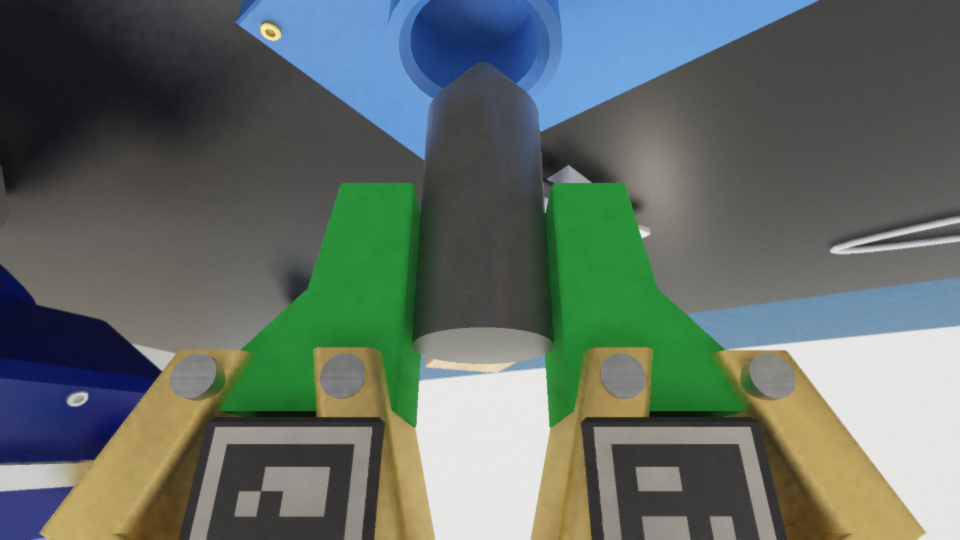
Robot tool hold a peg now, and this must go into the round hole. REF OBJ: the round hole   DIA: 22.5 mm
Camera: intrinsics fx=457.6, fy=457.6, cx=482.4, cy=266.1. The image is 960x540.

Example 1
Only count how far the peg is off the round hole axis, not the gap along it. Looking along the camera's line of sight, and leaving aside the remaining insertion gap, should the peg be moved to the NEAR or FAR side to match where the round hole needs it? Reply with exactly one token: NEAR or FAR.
NEAR

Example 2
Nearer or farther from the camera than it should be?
farther

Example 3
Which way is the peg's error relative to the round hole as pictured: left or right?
Right

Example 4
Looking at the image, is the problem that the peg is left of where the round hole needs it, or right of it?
It's right of it.

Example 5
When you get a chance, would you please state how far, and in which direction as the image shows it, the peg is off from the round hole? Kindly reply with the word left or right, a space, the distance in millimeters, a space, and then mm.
right 1.5 mm
